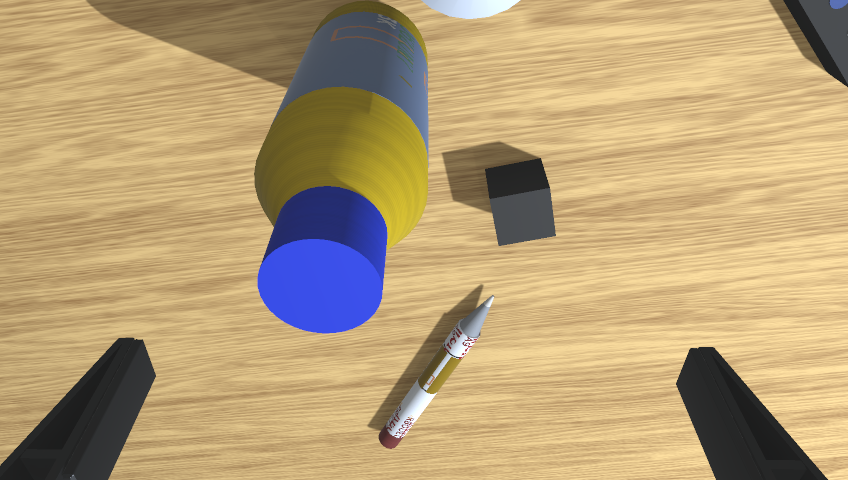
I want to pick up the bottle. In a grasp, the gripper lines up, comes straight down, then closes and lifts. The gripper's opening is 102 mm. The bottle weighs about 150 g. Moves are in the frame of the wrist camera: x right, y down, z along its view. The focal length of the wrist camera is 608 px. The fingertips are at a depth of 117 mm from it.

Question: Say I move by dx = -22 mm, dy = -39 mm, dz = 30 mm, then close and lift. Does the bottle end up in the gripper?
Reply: No.
